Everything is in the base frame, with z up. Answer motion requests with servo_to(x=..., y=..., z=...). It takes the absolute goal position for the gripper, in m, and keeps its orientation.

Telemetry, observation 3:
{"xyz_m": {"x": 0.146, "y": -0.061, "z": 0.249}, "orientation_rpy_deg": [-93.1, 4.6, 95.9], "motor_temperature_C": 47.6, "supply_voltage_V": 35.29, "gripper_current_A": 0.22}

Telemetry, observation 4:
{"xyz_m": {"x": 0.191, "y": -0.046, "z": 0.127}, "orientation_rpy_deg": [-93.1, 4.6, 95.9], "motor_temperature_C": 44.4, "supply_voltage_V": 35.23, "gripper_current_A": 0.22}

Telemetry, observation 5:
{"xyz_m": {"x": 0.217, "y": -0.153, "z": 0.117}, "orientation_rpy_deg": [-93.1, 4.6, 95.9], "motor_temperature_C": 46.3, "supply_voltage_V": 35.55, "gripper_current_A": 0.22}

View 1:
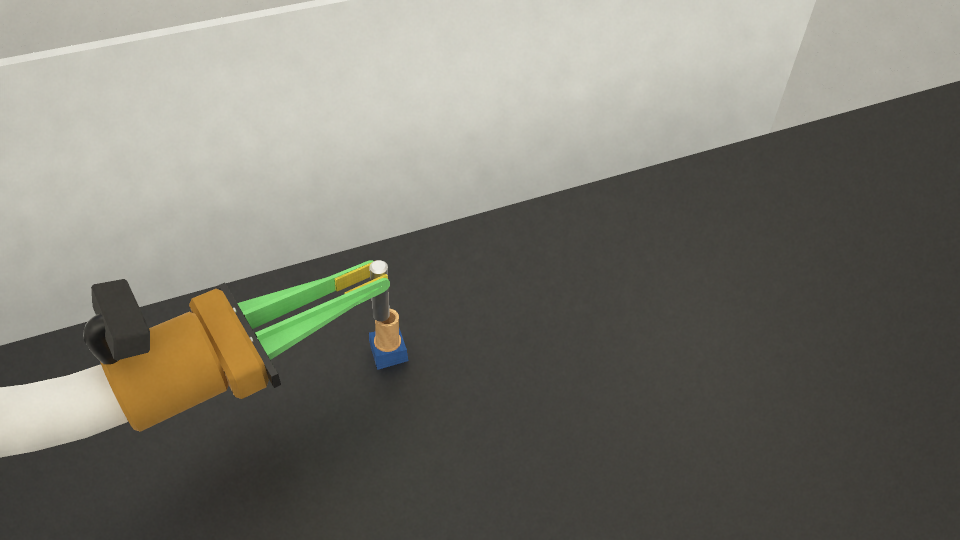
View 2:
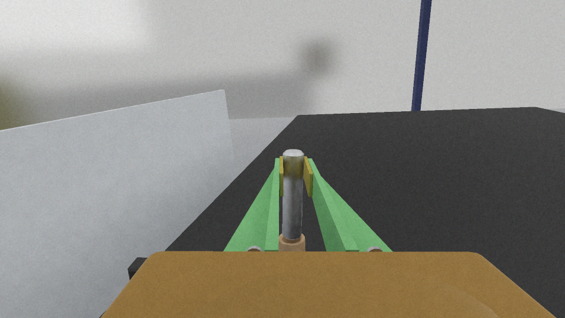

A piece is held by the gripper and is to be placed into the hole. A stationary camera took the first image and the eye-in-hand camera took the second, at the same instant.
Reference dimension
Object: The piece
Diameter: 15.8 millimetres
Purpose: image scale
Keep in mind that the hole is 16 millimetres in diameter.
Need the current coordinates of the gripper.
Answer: {"x": 0.217, "y": -0.153, "z": 0.117}
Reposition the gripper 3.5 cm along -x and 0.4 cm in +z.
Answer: servo_to(x=0.182, y=-0.153, z=0.121)
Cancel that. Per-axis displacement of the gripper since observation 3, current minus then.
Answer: {"x": 0.071, "y": -0.092, "z": -0.132}
